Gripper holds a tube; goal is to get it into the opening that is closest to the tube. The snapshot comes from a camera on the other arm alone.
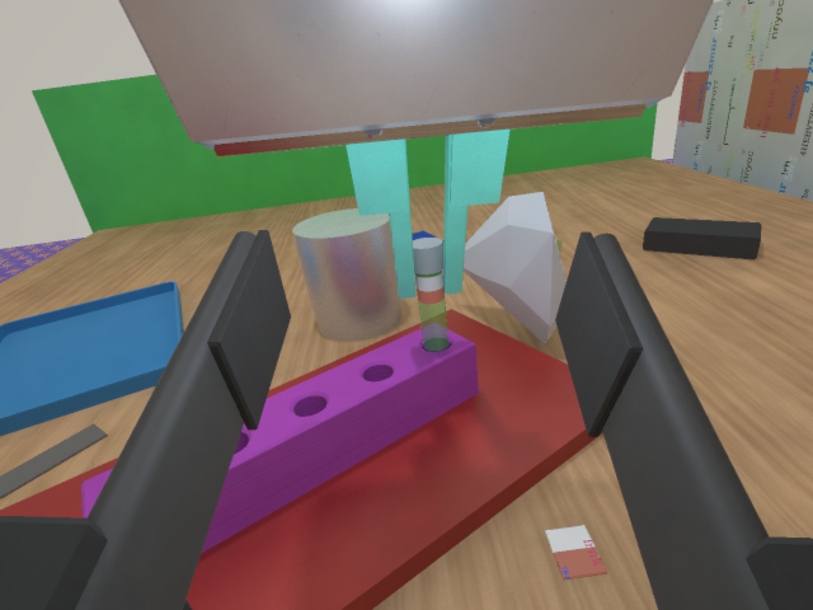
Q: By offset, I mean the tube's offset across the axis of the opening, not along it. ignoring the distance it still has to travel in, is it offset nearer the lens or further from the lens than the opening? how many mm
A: nearer the lens, 4.6 mm
